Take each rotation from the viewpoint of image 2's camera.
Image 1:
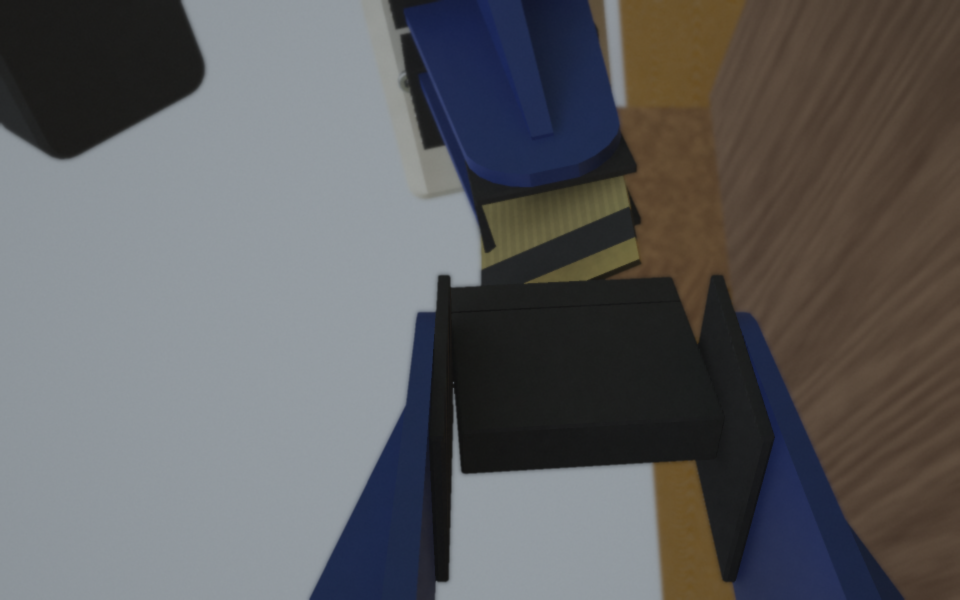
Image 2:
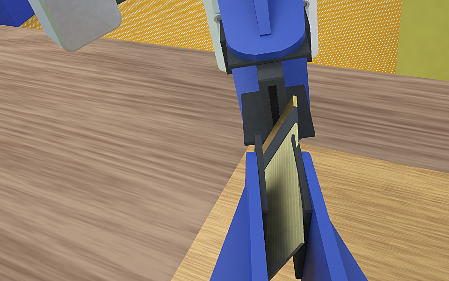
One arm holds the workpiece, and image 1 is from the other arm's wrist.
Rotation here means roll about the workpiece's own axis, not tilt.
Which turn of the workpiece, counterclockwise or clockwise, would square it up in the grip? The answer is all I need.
Counterclockwise
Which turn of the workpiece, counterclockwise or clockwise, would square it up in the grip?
Counterclockwise
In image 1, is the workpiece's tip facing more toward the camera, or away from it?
Toward
